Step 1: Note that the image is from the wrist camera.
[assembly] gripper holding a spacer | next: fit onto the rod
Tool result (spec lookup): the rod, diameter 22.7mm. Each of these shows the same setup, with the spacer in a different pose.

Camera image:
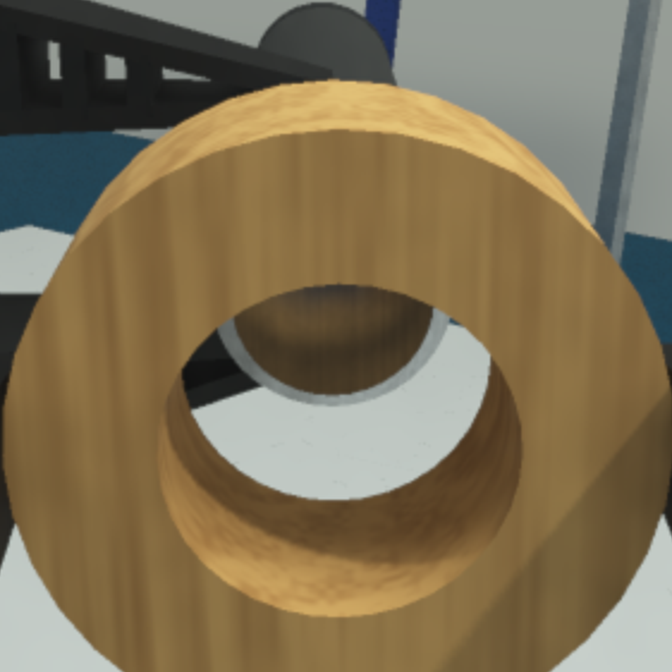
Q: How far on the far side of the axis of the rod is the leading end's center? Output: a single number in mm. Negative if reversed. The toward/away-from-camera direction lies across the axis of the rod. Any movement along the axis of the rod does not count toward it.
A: 0.0

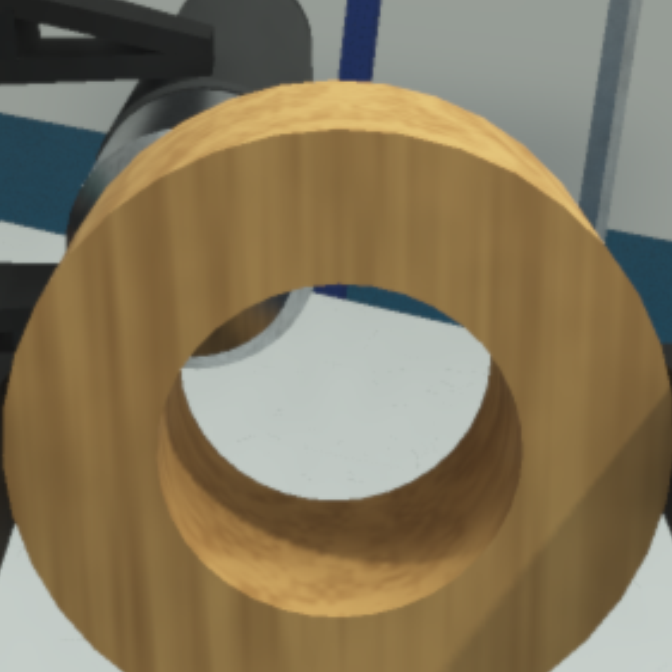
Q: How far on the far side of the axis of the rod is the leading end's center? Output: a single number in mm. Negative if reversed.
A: 4.4

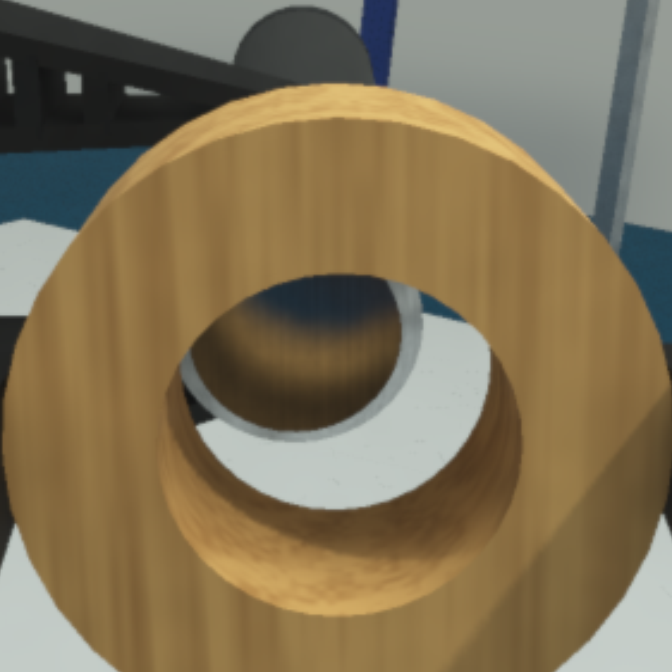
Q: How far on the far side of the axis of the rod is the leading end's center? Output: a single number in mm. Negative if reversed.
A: -0.2

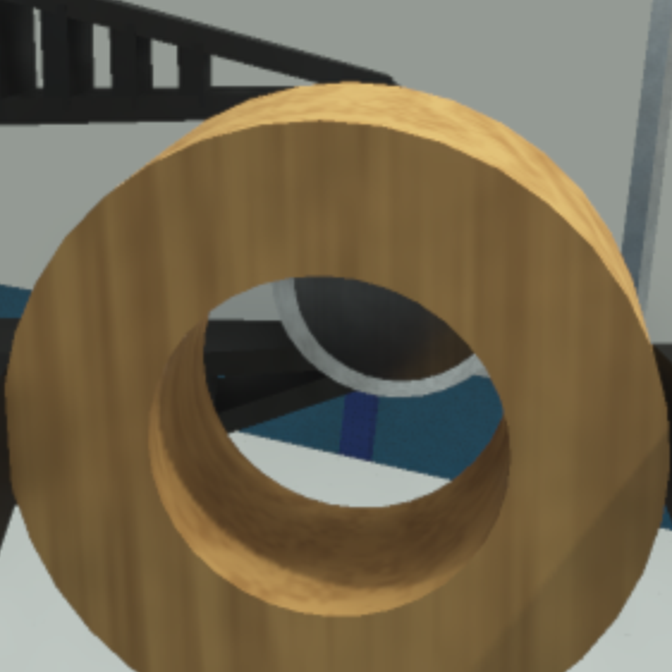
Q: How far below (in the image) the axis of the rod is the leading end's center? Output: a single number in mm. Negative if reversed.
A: 6.1

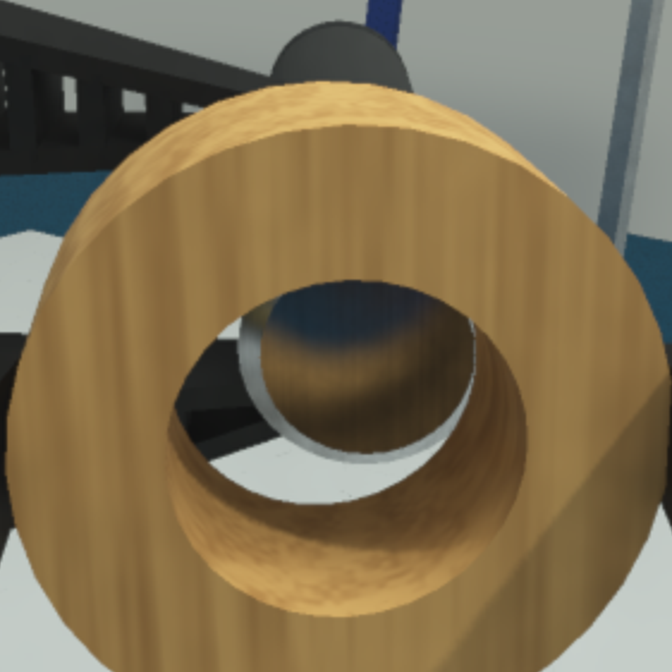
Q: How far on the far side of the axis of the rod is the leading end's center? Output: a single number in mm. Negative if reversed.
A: -2.2

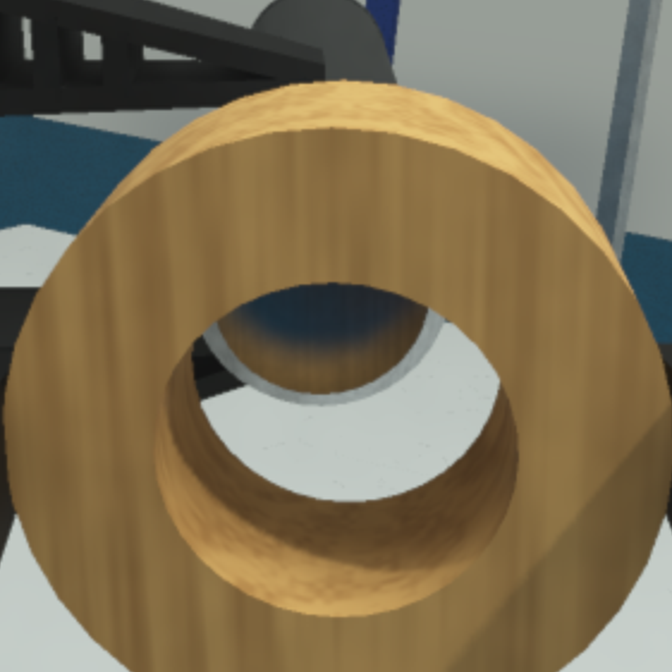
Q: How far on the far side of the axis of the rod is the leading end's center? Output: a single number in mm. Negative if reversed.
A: 3.7

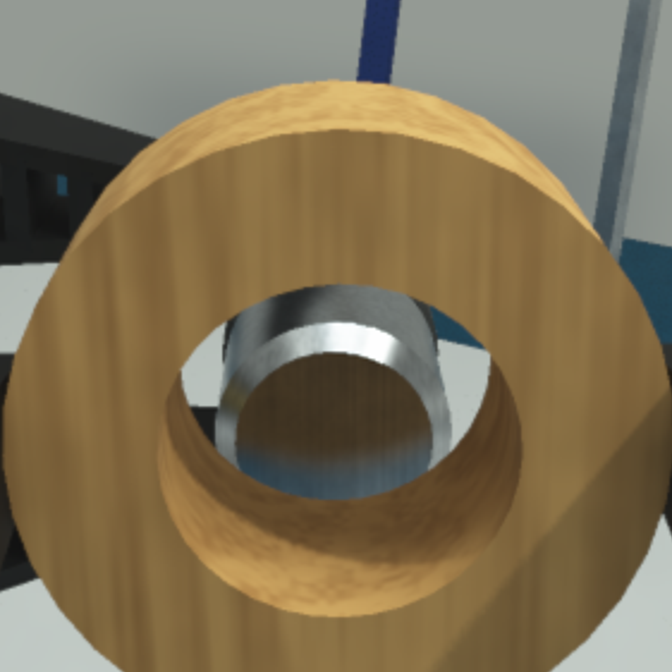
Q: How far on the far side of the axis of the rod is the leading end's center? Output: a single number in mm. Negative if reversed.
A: -13.9

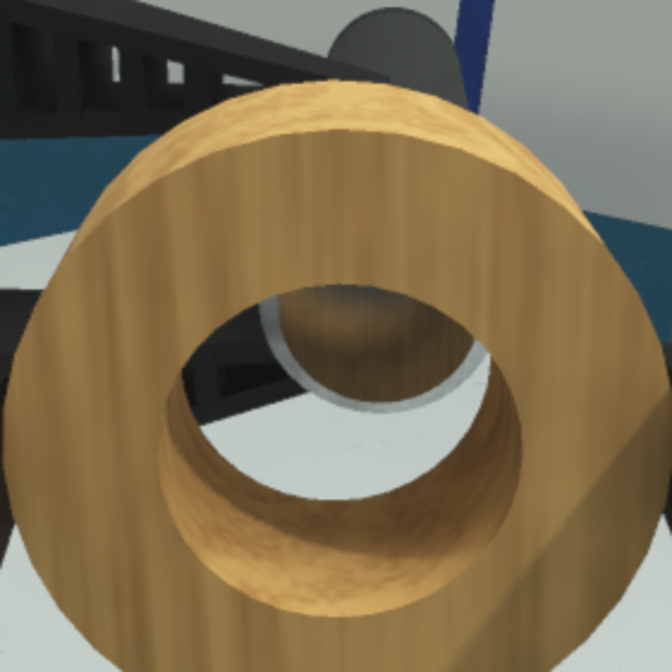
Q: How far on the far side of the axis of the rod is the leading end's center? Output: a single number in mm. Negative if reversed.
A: -0.5
